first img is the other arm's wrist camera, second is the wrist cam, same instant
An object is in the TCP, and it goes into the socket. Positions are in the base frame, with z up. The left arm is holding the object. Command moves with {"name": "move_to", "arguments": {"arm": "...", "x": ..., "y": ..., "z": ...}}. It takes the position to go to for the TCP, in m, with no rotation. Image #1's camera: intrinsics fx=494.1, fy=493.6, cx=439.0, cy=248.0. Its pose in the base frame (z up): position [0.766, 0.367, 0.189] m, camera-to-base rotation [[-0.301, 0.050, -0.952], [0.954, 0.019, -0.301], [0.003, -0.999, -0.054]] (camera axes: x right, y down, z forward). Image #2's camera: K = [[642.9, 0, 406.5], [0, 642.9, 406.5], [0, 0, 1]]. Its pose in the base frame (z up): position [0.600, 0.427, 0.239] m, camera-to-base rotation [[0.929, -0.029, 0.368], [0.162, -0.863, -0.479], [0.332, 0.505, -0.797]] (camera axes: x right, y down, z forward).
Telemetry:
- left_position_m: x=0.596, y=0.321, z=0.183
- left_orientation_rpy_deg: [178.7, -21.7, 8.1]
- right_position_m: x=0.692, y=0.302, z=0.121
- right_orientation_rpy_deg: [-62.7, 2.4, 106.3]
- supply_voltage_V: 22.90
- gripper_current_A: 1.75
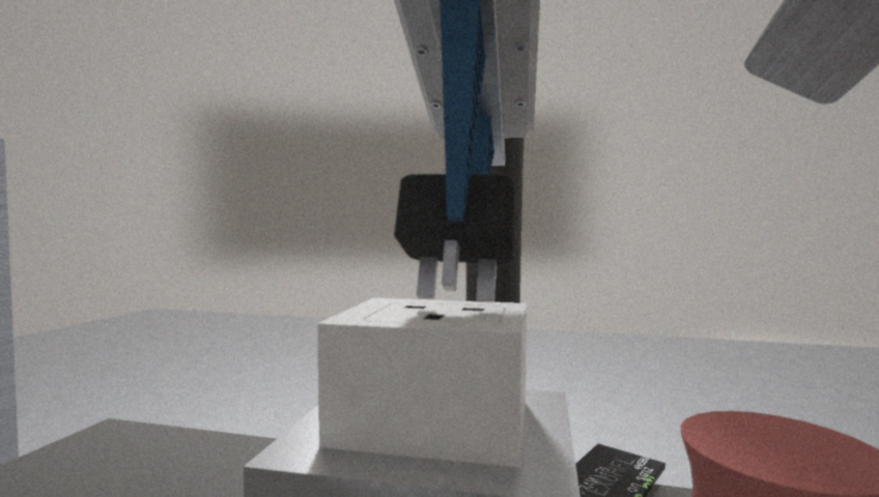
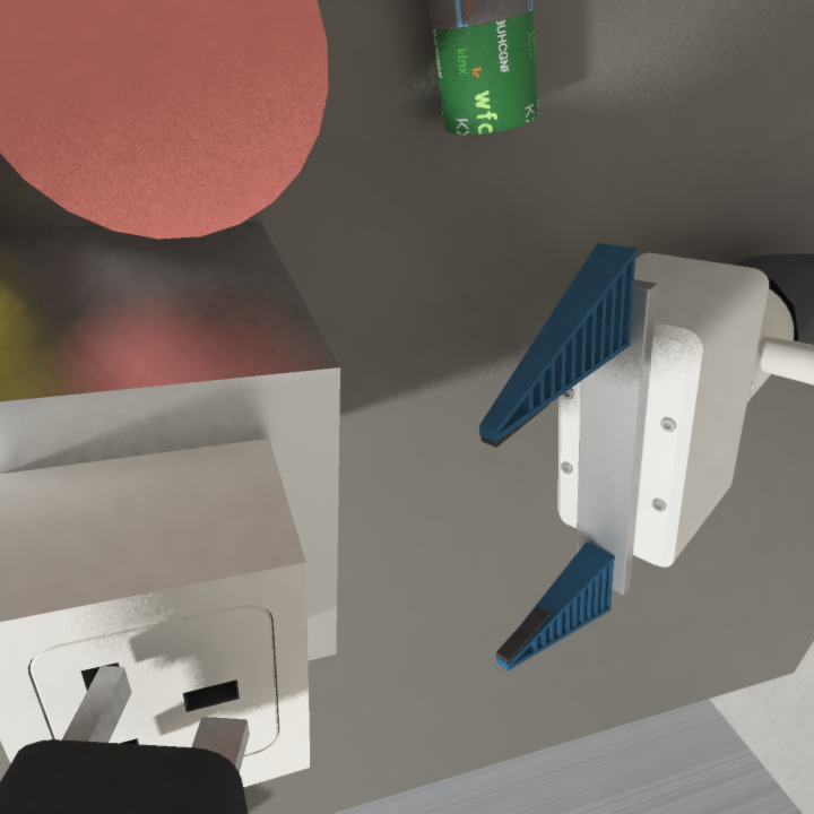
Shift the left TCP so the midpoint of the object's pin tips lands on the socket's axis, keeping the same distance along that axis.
{"name": "move_to", "arguments": {"arm": "left", "x": 0.594, "y": 0.316, "z": 0.183}}

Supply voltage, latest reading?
22.90 V

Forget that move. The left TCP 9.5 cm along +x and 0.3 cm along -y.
{"name": "move_to", "arguments": {"arm": "left", "x": 0.691, "y": 0.318, "z": 0.183}}
